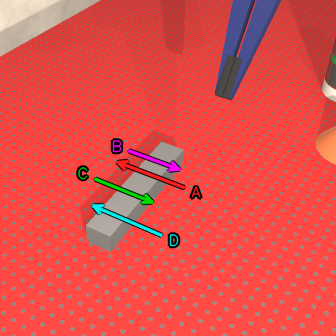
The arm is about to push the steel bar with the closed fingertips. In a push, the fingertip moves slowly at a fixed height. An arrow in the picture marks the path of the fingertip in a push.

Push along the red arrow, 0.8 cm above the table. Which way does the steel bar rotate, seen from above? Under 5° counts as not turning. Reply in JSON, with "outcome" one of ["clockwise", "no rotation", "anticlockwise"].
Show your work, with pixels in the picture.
The push goes from (183, 187) to (118, 162).
In the picture, it goes mostly left.
The center of mass is at (138, 192).
The push's line passes above the center of mass.
Pushing left, above the center of mass, turns it counterclockwise.
Answer: {"outcome": "anticlockwise"}
